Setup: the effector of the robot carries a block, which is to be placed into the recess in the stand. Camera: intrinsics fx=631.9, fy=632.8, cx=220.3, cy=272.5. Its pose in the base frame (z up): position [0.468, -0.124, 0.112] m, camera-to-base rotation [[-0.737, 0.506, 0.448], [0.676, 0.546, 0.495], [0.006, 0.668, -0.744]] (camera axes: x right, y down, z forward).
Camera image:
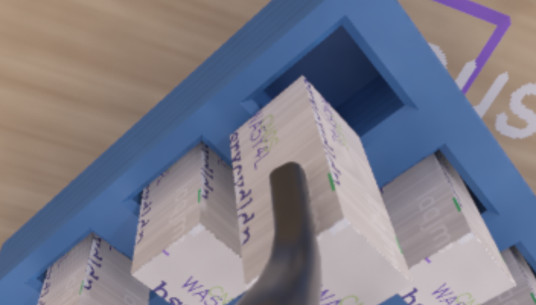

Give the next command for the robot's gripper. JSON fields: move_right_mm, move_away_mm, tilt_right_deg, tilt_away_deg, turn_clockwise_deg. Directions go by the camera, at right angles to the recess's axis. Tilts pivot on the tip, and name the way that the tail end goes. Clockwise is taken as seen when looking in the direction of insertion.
{"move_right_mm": 9.0, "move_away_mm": -3.9, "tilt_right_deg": -2, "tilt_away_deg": -2, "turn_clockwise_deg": 1}
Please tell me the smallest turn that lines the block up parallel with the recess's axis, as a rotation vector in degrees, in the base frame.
[3, 0, 0]
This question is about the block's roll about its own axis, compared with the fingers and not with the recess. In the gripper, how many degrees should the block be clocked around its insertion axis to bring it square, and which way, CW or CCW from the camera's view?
12° CW
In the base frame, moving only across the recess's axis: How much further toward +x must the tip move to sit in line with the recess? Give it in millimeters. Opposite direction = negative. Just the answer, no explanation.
-10
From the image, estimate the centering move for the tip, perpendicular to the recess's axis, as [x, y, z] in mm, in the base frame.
[-9.8, 0.4, 0.0]
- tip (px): (294, 136)
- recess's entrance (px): (329, 106)
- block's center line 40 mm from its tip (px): (323, 255)
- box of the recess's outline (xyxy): [252, 28, 406, 172]
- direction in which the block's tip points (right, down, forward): [-0.04, -0.69, 0.72]
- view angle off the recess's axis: 29 degrees
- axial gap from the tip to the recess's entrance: 2 mm
